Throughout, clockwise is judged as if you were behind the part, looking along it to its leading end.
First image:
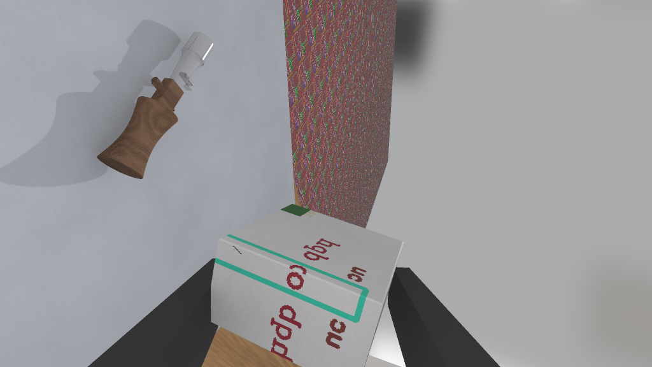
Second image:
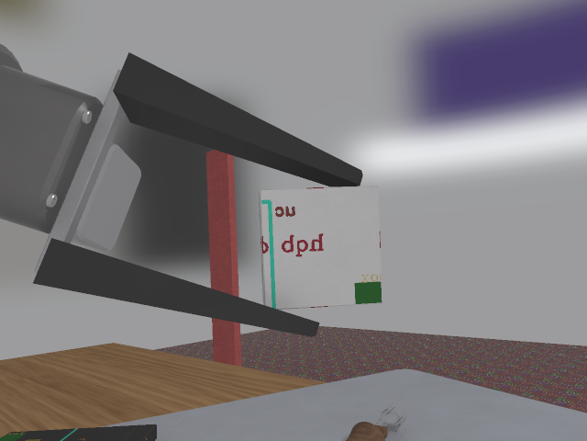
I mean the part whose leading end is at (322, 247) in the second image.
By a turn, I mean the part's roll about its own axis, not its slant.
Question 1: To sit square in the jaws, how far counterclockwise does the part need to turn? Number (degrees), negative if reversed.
21
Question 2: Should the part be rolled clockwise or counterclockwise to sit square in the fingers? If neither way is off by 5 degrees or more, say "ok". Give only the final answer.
Counterclockwise
